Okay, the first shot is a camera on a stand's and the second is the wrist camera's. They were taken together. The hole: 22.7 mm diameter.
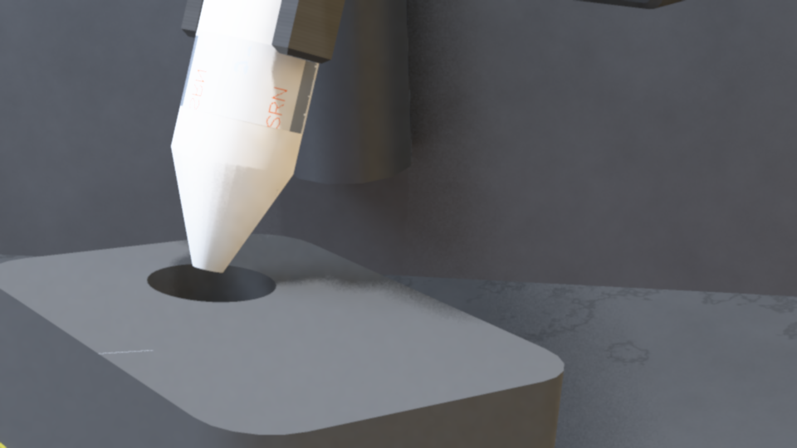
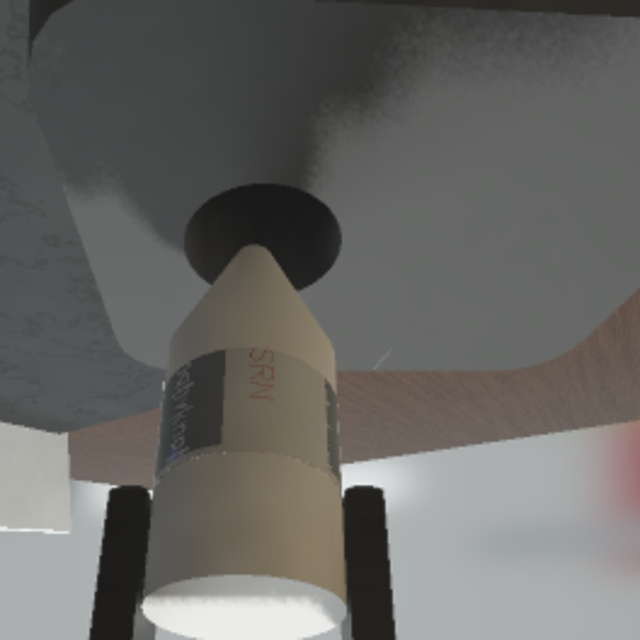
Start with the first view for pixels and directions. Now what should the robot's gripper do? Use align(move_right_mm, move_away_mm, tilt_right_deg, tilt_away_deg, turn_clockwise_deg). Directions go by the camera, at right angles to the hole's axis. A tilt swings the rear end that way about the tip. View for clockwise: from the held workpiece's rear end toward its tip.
align(0.8, -1.0, -10, -11, 0)
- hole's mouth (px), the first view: [211, 282]
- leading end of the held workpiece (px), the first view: [207, 268]
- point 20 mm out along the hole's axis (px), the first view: [218, 171]
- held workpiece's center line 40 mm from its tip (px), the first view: [258, 46]
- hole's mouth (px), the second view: [263, 248]
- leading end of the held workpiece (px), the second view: [254, 262]
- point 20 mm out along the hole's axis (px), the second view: [269, 377]
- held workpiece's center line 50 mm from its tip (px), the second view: [246, 582]
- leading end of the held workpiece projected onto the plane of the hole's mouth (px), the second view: [253, 249]
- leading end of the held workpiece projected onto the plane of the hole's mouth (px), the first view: [207, 280]
